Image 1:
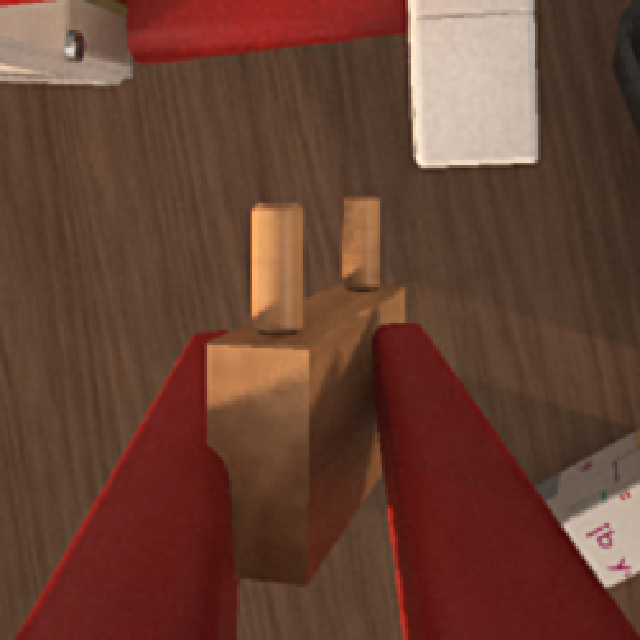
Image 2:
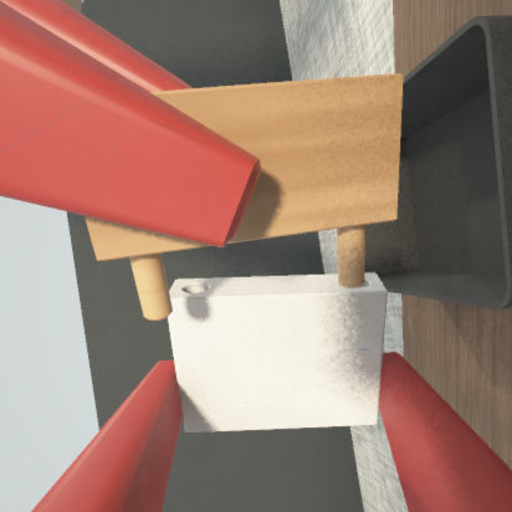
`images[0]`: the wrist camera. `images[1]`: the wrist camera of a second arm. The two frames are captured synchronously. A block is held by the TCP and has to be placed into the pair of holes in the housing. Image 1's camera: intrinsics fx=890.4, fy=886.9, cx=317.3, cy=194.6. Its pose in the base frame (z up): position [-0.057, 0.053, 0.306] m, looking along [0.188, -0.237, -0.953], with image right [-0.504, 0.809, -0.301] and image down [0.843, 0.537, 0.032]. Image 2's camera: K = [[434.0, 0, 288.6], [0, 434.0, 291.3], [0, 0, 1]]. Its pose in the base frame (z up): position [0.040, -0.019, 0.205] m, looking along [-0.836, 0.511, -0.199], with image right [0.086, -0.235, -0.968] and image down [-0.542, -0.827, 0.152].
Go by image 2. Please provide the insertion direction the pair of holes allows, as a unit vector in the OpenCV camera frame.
[0.02, 0.92, 0.40]
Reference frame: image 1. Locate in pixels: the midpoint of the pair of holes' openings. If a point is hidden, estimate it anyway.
(462, 158)
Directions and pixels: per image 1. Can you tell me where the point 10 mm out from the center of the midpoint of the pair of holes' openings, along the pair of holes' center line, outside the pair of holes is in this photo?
(464, 232)
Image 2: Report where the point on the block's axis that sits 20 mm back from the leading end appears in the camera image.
(248, 201)
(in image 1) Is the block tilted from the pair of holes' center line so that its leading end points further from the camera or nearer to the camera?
further
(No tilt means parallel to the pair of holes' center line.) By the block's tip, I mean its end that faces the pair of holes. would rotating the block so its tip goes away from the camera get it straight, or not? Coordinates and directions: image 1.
no
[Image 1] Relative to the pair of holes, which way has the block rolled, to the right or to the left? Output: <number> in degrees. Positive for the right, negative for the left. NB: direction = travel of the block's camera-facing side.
-11
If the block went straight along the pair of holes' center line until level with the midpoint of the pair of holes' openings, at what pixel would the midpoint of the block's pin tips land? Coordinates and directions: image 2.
(259, 318)
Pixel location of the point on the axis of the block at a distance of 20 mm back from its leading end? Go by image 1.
(326, 350)
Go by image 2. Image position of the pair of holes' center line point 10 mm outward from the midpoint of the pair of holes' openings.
(275, 245)
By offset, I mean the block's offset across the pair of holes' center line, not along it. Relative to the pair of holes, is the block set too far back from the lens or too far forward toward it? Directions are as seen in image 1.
Too far forward toward the lens, 3.5 mm.
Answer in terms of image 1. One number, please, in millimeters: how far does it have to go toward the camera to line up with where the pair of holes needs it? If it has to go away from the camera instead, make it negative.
-3.5 mm
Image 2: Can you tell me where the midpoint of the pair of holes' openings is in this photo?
(276, 284)
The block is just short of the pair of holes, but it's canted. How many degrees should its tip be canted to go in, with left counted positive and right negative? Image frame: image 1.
+2°
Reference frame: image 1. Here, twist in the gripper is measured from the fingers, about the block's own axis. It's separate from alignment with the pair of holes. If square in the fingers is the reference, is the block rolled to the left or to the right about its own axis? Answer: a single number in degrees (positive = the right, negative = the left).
-17
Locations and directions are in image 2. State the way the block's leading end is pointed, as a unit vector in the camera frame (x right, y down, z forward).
[0.07, 0.90, 0.44]
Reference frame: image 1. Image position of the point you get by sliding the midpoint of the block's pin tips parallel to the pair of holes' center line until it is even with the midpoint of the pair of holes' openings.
(325, 164)
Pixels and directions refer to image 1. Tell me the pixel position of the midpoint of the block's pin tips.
(327, 199)
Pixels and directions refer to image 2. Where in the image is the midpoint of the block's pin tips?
(258, 298)
